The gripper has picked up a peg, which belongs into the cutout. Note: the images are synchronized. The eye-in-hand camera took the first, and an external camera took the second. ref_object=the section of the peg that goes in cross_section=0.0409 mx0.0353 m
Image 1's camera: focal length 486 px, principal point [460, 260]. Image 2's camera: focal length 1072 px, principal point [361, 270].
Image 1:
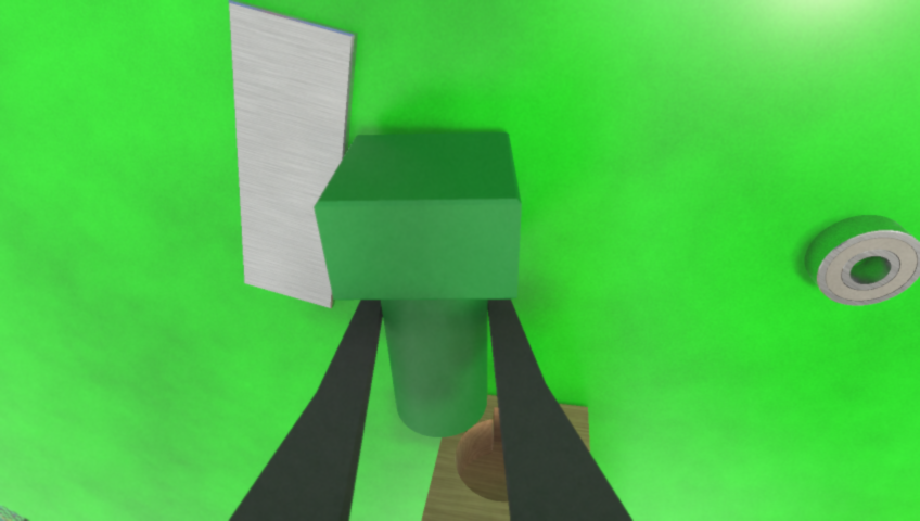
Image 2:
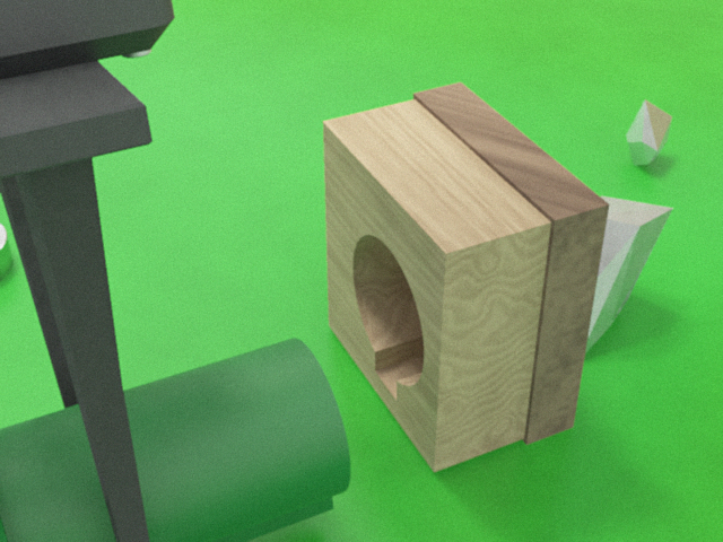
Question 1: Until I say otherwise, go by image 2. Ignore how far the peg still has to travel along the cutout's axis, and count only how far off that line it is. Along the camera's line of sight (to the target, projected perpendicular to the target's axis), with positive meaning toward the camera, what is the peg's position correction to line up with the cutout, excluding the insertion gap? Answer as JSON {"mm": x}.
{"mm": -16}
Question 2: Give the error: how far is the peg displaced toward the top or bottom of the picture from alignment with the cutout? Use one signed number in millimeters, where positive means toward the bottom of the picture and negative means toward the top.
+18 mm
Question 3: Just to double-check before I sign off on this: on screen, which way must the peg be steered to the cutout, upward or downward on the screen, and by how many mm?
Upward, 18 mm
